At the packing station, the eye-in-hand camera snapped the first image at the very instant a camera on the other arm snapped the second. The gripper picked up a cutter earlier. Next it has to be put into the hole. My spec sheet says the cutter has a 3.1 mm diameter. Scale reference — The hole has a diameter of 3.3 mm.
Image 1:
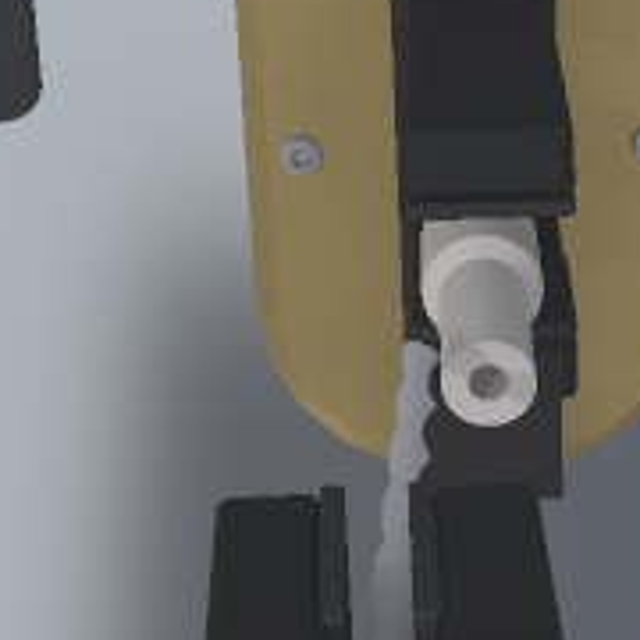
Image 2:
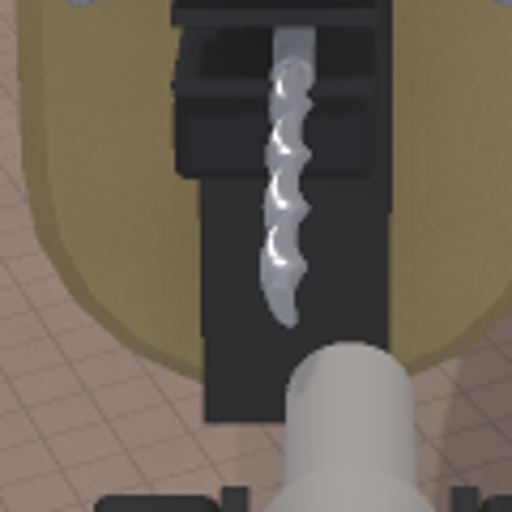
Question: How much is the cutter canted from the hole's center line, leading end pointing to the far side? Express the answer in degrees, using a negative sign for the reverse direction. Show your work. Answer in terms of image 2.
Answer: Leading end at [282, 306]
30 mm back along its center line: [292, 91]
If it were straight, that would be at [292, 114]
The difference has a component of 23.1 px to the near side
At about 12.92 px/mm, that's 23.1 / 12.92 = 1.8 mm
Its tail end leans asin(1.8 / 30) = 3° that way, so its leading end points to the far side
Answer: 3
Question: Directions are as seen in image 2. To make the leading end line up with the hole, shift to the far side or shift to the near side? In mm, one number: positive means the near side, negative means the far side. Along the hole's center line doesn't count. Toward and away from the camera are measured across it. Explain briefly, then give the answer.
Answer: Image 2: leading end at [282, 306], hole at [349, 399]
Image 1: leading end at [422, 351], hole at [489, 383]
Let g be the gap along the axis, d the offset away from image 2's camera, and s the offset to the right in image 2
s ≈ -4.3 mm
In image 2 it looks 5.5 mm out along the axis: 0.49 g - 0.87 d - 0.02 s = 5.5
In image 1 it looks -5.1 mm across the axis (right is positive): 1.0 d - 0.01 s = -5.1
Solving: g = 1.9 mm, d = -5.1 mm
Answer: -5.1
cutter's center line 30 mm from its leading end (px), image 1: [397, 562]
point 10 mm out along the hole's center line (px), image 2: [349, 322]
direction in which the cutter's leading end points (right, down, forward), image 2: [0.00, 0.39, -0.92]
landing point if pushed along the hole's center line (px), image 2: [281, 321]
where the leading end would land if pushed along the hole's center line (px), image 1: [422, 340]
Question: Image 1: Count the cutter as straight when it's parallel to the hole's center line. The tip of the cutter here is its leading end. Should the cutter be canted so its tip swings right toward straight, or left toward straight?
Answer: Left
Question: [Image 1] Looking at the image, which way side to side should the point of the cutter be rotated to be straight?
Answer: Left
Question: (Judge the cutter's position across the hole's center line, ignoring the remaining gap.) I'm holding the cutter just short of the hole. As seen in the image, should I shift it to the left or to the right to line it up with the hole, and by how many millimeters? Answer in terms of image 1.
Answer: To the right, 5.2 mm
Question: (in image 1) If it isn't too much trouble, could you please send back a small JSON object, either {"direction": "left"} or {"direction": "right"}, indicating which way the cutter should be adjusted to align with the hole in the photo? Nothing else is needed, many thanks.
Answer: {"direction": "right"}
